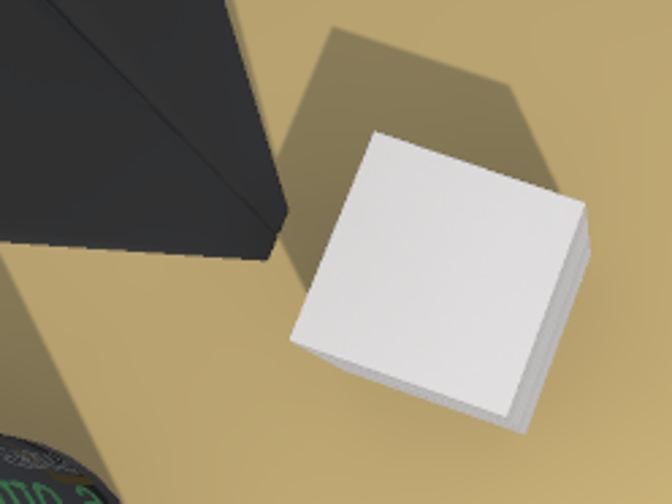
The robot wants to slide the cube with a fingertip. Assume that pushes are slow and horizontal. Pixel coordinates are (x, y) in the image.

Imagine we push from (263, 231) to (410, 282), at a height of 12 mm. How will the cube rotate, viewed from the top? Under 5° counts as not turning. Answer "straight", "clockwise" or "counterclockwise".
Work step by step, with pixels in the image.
In the image, it goes mostly right.
The center of mass is at (455, 293). Projected to the push's height, it's at (459, 299).
The push's line passes through the center of mass.
Pushing right, through the center of mass, slides it with almost no turn.
Answer: straight
